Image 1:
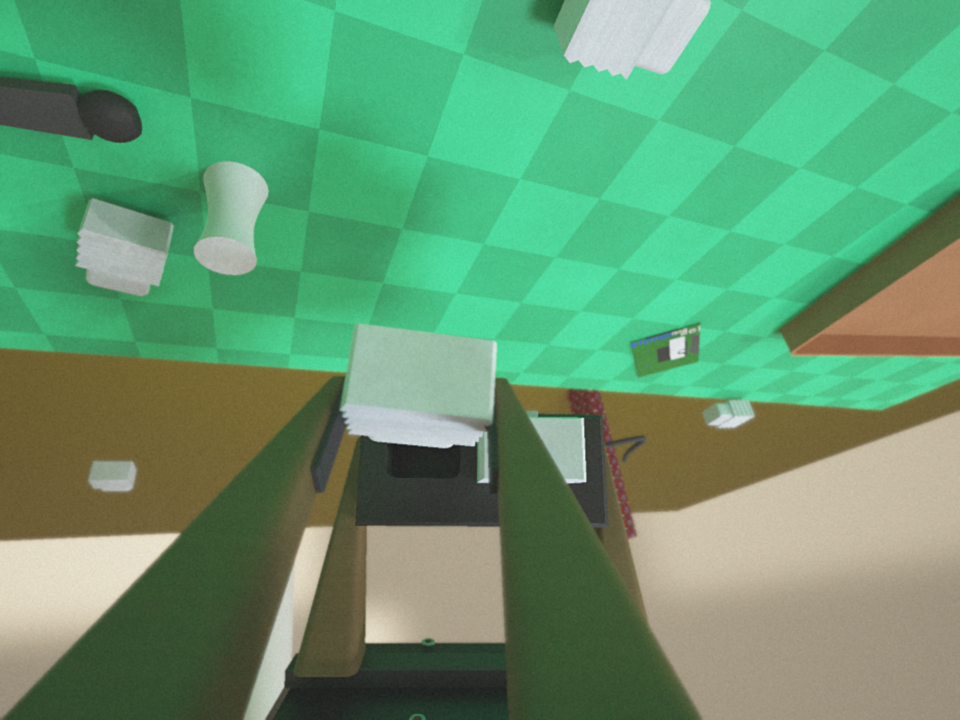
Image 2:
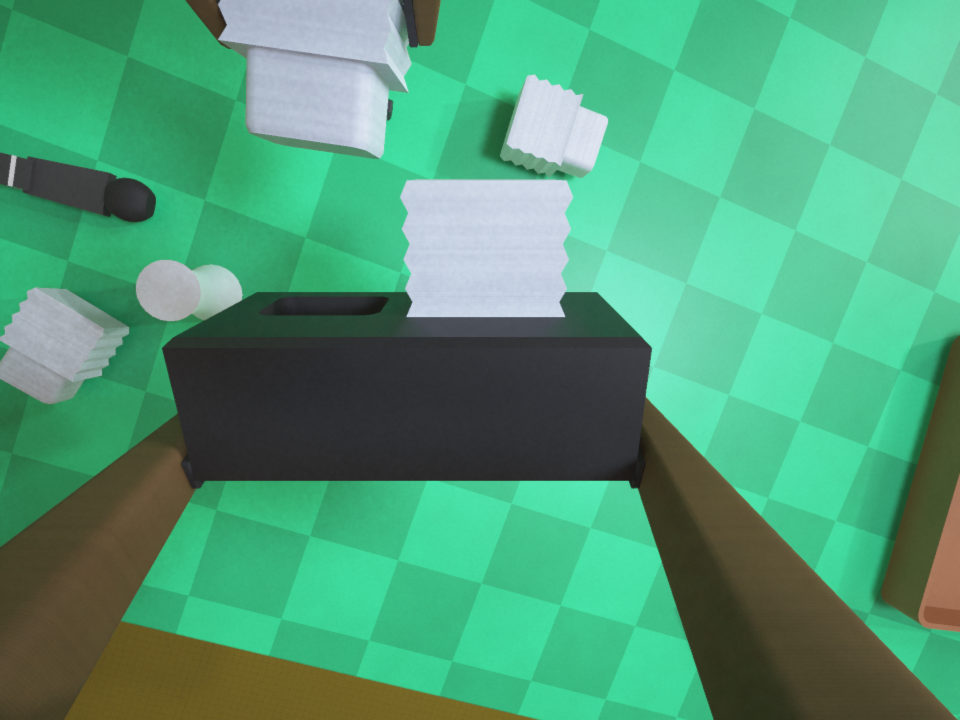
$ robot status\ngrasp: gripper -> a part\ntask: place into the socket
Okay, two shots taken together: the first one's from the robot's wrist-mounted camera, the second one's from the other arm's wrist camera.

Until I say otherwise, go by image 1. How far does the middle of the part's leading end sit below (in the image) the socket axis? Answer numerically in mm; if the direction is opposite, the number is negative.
-6
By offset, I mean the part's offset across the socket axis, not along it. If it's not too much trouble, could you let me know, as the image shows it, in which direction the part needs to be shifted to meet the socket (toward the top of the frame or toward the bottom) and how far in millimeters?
Toward the bottom of the frame, 6 mm
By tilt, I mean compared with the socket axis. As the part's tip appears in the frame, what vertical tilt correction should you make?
Tip tilted up
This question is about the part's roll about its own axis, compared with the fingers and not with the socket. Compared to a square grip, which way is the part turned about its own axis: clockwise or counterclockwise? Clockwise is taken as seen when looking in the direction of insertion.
Clockwise
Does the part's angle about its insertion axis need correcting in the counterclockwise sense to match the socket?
Yes.
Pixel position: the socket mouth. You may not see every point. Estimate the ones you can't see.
(423, 453)
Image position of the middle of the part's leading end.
(413, 416)
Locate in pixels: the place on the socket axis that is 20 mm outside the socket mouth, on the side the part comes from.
(417, 447)
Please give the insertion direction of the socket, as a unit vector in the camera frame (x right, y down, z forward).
[-0.03, 0.24, 0.97]
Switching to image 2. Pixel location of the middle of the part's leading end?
(317, 146)
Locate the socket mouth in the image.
(327, 305)
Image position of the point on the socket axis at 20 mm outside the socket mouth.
(313, 184)
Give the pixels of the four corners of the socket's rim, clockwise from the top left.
(252, 315), (283, 296), (391, 296), (378, 315)
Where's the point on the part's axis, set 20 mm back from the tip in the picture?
(324, 11)
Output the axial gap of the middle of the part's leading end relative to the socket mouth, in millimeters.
26 mm
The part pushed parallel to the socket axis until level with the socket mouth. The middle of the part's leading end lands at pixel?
(334, 296)
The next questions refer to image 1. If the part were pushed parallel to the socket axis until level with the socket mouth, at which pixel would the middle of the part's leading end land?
(422, 430)
